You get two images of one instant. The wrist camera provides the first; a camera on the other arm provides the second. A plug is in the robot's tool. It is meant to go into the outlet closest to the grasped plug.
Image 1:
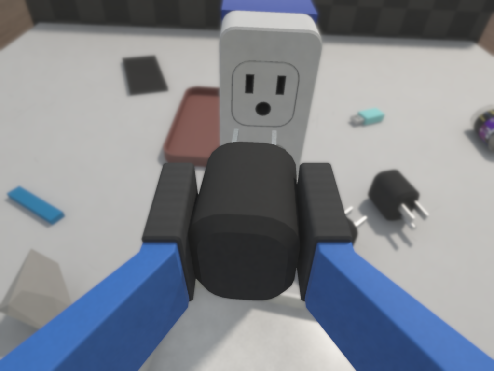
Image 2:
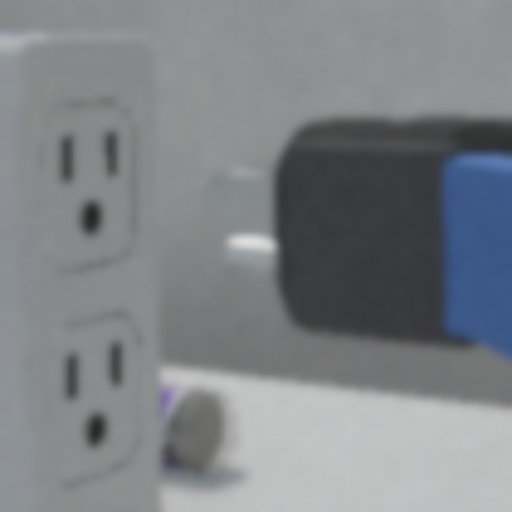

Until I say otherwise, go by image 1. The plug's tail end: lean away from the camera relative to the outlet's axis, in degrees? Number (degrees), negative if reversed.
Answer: -1
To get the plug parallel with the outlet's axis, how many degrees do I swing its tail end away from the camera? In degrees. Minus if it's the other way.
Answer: 1
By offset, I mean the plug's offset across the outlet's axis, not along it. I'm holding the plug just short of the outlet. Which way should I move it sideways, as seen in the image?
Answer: Right.
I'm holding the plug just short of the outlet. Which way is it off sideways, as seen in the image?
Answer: Left.
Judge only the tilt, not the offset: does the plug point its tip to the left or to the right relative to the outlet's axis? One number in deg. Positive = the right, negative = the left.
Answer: 4
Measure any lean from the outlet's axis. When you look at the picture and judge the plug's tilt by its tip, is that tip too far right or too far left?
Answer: The tip is too far right.
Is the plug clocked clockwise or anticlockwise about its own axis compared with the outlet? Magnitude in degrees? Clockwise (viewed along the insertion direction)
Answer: 3 degrees anticlockwise
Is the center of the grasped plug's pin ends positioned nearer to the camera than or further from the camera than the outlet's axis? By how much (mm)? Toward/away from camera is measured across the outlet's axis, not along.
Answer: 3.1 mm further
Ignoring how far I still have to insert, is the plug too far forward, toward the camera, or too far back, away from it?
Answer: It's too far back.
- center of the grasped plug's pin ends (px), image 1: [255, 149]
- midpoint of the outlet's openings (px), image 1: [264, 96]
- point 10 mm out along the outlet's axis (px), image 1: [265, 108]
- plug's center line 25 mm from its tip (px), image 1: [249, 198]
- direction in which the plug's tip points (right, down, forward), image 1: [0.08, -0.66, 0.75]
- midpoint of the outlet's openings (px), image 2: [90, 185]
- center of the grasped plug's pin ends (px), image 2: [229, 217]
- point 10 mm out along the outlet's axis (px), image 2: [135, 187]
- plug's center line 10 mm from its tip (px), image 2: [278, 221]
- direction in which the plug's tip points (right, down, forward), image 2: [-0.74, -0.04, 0.67]
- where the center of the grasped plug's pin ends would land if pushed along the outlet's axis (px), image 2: [76, 207]
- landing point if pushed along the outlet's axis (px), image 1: [253, 103]
